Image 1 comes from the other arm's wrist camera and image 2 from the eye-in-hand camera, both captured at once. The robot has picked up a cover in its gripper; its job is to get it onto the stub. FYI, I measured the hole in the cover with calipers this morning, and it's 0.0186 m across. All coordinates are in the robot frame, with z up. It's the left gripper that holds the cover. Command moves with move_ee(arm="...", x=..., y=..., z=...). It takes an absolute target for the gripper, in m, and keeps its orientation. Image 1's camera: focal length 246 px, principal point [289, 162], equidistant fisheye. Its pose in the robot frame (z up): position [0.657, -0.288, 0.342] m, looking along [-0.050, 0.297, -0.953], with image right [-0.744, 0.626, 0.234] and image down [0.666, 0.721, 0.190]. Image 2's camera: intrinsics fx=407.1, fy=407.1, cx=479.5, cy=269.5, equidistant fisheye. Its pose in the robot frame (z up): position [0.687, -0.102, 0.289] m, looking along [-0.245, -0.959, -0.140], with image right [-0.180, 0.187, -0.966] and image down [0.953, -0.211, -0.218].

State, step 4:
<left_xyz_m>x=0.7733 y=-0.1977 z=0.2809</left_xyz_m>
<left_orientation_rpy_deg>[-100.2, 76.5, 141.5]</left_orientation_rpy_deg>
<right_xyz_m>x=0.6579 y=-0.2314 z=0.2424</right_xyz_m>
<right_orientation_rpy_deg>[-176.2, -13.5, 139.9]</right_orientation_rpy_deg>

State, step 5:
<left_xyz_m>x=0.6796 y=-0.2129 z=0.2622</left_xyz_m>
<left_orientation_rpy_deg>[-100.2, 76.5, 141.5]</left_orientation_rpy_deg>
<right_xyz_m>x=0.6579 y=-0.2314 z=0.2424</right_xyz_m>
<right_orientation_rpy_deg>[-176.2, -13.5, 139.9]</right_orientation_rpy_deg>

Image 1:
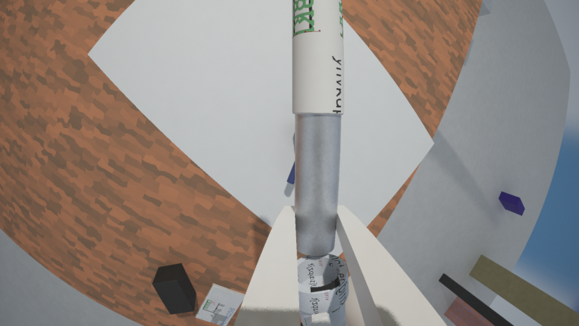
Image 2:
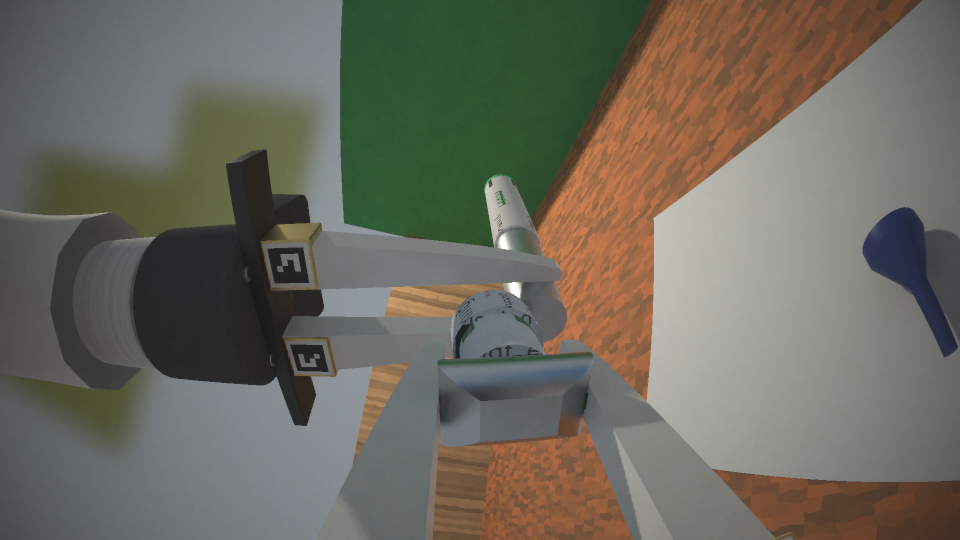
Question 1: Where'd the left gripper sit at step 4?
x=0.7733 y=-0.1977 z=0.2809
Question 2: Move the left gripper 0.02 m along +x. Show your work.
Now at x=0.6796 y=-0.2129 z=0.2622
Move by x=0.0200 y=0.0000 z=0.0000
x: 0.6796 + 0.0200 = 0.6996
y: -0.2129 + 0.0000 = -0.2129
z: 0.2622 + 0.0000 = 0.2622
=> move_ee(arm="left", x=0.6996, y=-0.2129, z=0.2622)
